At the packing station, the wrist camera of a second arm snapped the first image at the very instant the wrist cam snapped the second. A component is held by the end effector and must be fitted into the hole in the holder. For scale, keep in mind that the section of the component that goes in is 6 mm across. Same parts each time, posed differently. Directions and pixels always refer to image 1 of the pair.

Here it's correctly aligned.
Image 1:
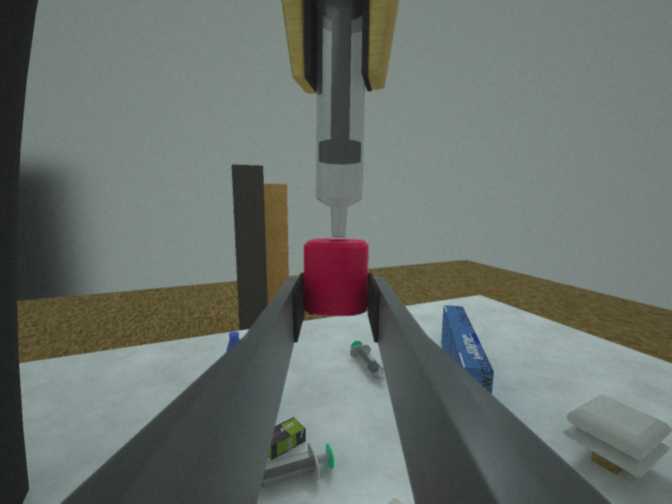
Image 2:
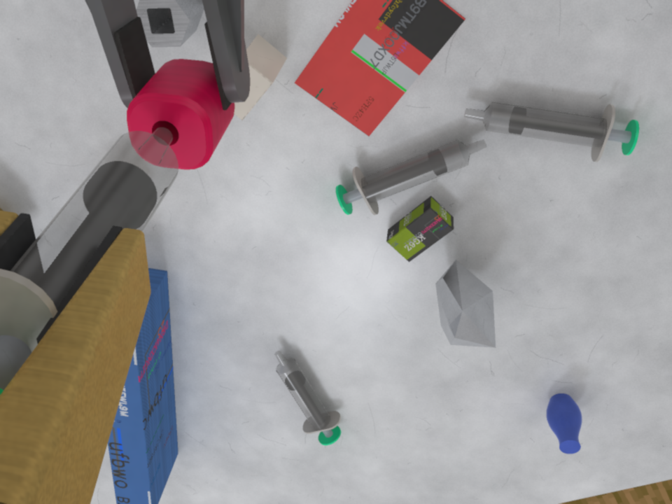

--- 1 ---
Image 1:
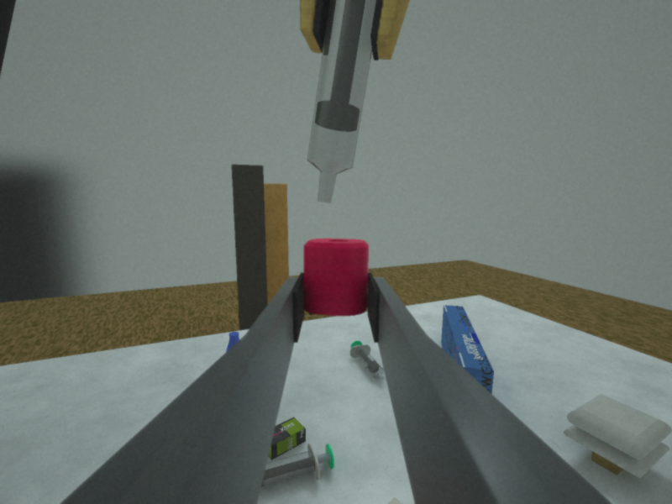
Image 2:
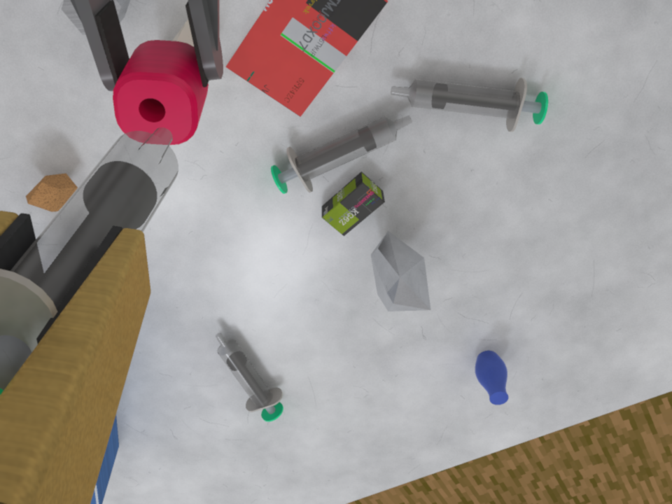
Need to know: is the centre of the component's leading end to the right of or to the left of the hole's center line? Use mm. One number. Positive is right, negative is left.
-5.4
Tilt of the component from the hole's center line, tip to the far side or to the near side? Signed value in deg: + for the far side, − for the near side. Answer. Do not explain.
2
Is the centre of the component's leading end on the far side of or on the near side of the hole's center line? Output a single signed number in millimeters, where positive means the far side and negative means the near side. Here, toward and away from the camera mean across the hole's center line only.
1.1
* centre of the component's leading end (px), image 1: [324, 202]

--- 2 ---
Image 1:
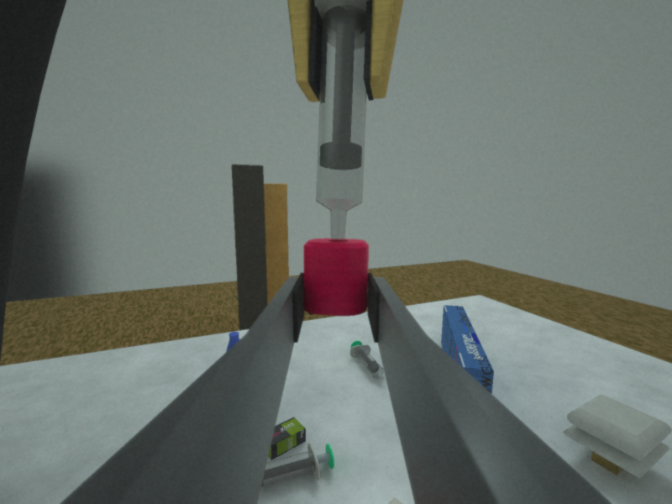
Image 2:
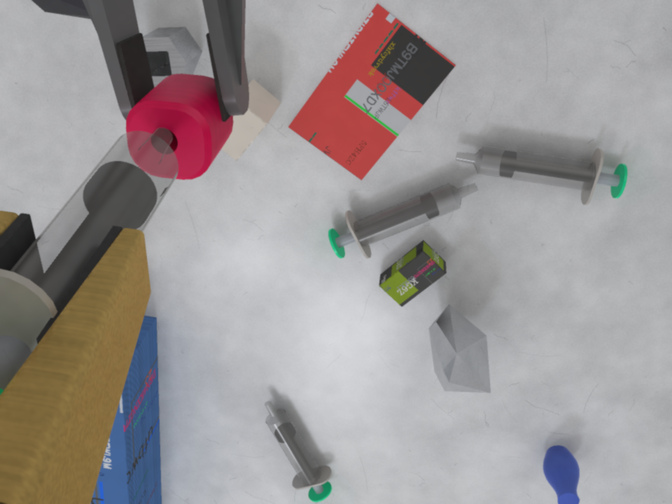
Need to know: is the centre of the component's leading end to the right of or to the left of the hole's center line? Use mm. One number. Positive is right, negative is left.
-0.4
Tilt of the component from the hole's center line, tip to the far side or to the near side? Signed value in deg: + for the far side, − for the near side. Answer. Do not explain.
-6
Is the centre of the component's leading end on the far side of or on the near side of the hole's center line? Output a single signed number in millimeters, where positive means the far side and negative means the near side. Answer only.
-1.6
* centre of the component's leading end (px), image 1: [337, 240]

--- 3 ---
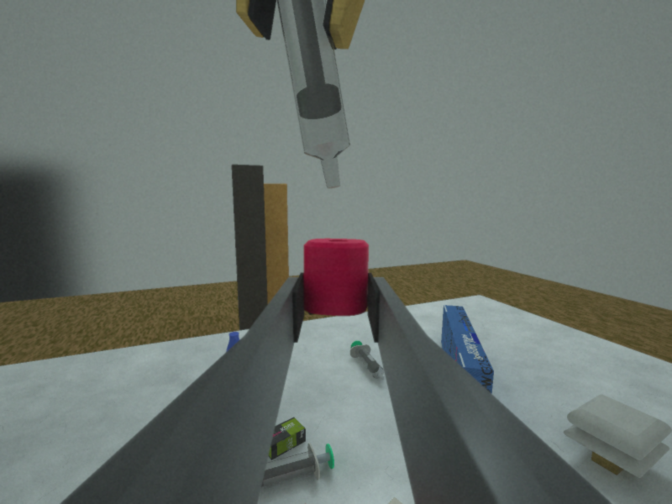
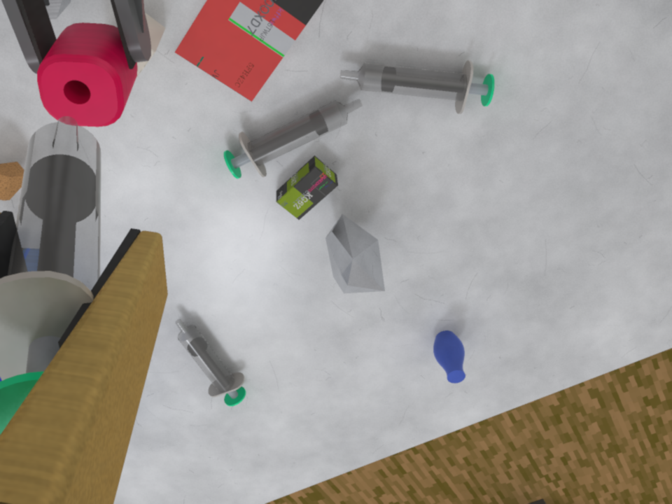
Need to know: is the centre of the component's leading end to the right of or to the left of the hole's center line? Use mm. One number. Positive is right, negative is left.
-1.9
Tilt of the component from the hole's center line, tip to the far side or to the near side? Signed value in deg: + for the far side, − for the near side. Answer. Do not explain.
-3
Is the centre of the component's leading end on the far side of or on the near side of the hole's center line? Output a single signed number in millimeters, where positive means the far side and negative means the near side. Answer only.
0.0
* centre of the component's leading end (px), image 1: [333, 187]

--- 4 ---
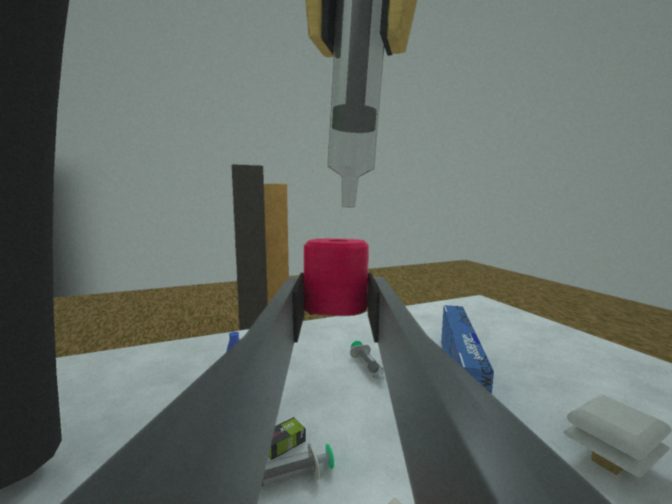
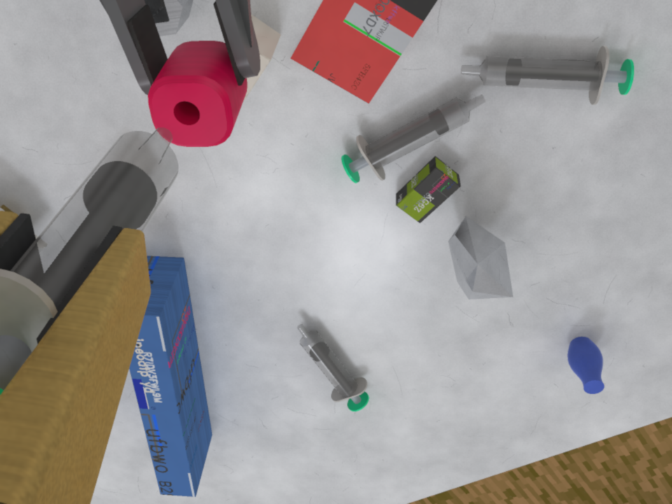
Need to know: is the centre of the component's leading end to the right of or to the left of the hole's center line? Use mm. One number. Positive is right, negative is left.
3.2
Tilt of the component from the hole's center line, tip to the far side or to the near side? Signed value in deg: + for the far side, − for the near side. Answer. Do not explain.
3
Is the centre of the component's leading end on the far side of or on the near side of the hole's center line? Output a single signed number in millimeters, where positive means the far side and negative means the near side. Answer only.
-0.5
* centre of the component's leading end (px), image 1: [348, 207]

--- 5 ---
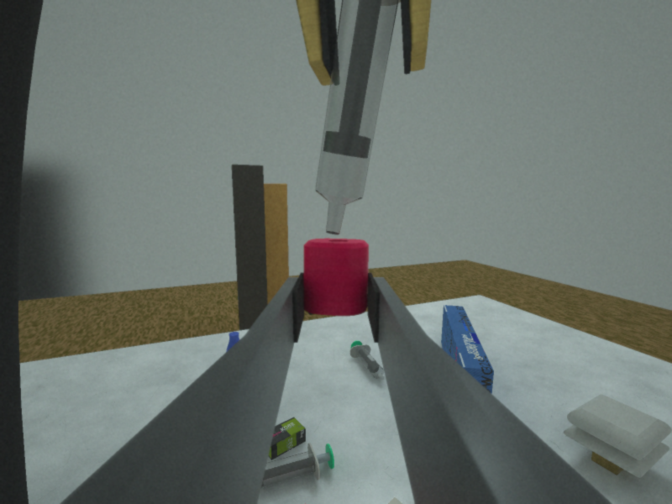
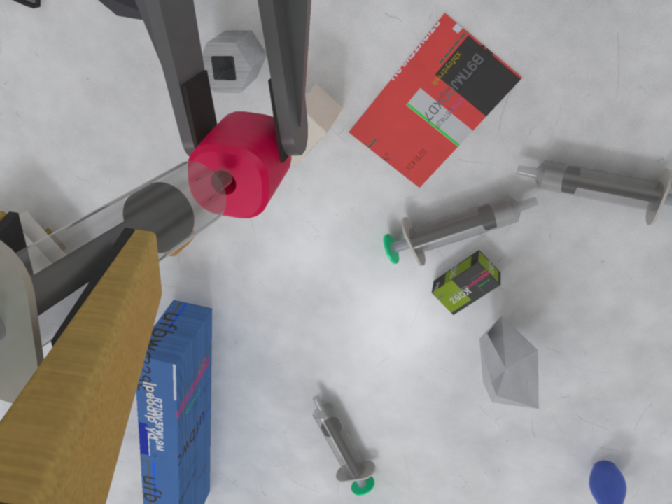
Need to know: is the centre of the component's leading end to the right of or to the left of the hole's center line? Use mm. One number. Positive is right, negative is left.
-2.1
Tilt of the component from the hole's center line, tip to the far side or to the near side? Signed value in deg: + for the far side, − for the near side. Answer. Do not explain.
8
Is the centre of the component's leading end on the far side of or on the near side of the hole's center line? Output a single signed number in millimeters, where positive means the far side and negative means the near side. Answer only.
-3.5
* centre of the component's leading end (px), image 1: [332, 232]
